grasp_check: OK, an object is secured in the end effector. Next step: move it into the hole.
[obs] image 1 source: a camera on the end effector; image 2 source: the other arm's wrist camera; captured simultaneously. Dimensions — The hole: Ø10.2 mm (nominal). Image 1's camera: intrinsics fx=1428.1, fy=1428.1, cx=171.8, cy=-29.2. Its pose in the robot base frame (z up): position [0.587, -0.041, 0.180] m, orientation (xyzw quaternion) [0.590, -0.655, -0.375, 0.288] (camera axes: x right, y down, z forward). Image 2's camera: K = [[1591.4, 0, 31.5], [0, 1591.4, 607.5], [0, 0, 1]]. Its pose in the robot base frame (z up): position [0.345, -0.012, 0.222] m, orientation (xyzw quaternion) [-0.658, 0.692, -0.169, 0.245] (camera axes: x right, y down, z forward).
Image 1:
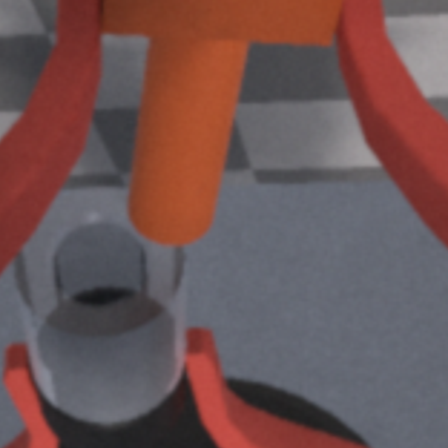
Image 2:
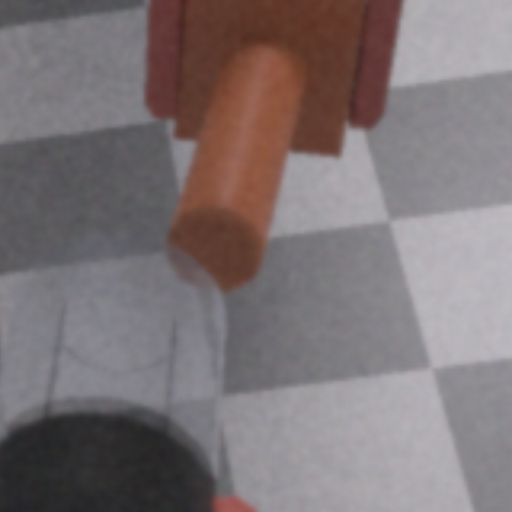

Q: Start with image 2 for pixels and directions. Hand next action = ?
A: Swing the object's back end 7 deg to the left and 3 deg nearer to the camera, pivoting on its tip. Move the object 8 mm to the left and 1 mm further from the camera. Then push it straight in.
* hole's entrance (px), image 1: (99, 259)
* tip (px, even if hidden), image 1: (170, 212)
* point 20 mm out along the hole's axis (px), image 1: (88, 154)
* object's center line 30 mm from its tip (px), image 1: (202, 12)
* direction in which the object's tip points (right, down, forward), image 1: [-0.10, 0.71, 0.70]
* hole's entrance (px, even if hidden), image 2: (118, 320)
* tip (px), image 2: (213, 254)
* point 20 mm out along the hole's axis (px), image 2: (135, 188)
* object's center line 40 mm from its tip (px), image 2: (268, 54)
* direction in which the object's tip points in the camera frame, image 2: [-0.23, 0.69, -0.69]
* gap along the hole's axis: 10 mm
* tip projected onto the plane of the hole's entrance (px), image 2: (208, 321)
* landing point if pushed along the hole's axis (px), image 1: (171, 261)
